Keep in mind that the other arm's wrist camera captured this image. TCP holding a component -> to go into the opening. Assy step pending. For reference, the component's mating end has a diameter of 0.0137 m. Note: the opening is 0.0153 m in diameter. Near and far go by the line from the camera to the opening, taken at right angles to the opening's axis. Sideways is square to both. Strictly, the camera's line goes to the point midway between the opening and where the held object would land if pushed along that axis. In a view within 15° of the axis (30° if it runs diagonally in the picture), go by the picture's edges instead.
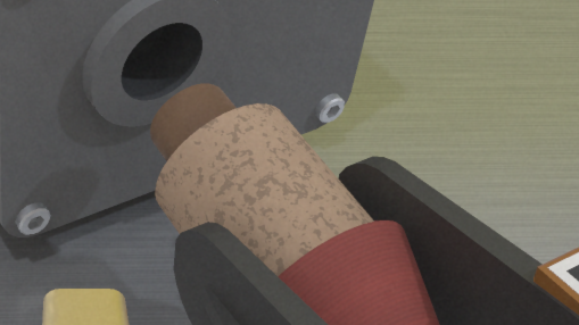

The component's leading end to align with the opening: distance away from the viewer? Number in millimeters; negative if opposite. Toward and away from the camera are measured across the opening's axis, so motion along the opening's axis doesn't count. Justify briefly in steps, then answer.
Tip at (185, 113), opening at (162, 62)
Gap along the axis ≈ 7.6 mm
Pushed straight in, it lands at (160, 85)
Its miss has a component of 16.2 px away from the viewer
Scale that way ≈ 3.86 px/mm
Offset = 16.2 / 3.86 = 4.2 mm
=> -4.2
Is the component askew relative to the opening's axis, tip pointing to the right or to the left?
right
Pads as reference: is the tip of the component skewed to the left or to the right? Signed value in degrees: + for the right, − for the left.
0
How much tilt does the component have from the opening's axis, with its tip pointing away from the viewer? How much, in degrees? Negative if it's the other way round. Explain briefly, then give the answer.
Tip at (185, 113)
30 mm back along its center line: (296, 257)
If it were straight, that would be at (300, 243)
The difference has a component of 9.4 px away from the viewer
At about 3.37 px/mm, that's 9.4 / 3.37 = 2.8 mm
Its tail end leans asin(2.8 / 30) = 5° that way, so its tip points toward the viewer
=> -5
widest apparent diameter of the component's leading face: 82 px
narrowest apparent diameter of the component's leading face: 42 px
